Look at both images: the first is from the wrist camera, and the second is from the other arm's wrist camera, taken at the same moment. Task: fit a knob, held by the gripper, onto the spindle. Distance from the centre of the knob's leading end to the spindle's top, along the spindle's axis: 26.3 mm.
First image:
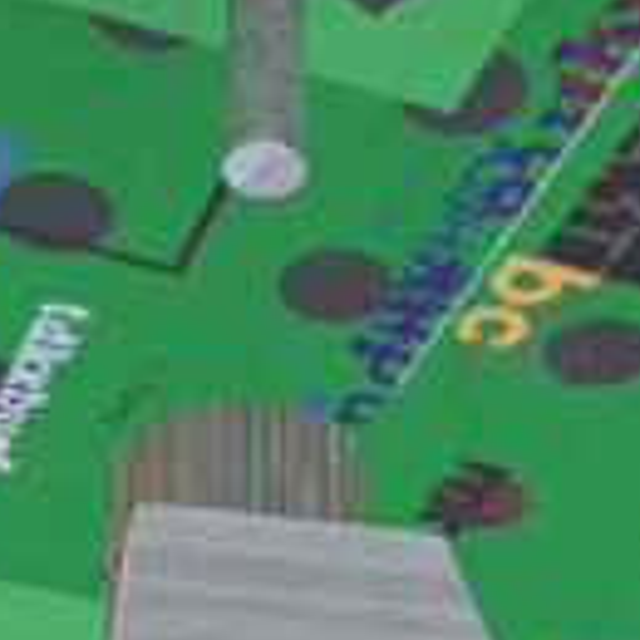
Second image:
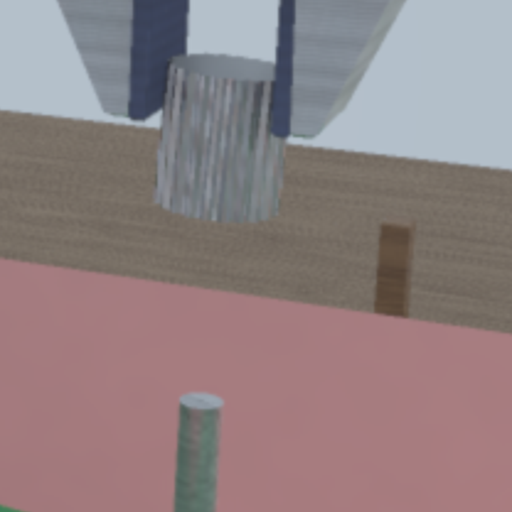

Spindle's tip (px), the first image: x=264, y=169

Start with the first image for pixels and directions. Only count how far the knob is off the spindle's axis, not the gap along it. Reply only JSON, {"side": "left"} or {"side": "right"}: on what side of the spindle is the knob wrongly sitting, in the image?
{"side": "left"}
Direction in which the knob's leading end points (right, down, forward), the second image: [-0.08, 0.97, 0.21]
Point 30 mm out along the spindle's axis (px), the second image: x=214, y=178

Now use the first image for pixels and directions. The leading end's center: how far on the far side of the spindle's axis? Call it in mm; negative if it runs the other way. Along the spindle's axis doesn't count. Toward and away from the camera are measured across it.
0

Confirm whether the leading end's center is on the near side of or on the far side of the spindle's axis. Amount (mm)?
0 mm
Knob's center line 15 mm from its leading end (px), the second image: x=228, y=91
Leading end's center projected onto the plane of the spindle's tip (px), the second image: x=204, y=397
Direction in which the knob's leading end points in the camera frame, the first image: [0.00, -0.79, 0.61]
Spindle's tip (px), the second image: x=201, y=400

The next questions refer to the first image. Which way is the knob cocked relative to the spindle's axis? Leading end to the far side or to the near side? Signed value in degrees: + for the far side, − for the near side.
2.9

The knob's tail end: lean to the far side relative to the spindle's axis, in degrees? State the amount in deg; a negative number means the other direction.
-2.9
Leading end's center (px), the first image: x=237, y=476
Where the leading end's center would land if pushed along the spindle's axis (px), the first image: x=243, y=166
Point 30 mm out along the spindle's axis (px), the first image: x=260, y=527
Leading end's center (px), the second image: x=215, y=204

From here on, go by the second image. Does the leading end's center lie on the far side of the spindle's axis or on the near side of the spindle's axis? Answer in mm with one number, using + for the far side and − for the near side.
1

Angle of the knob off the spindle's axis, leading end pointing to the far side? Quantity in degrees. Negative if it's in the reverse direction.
1.0
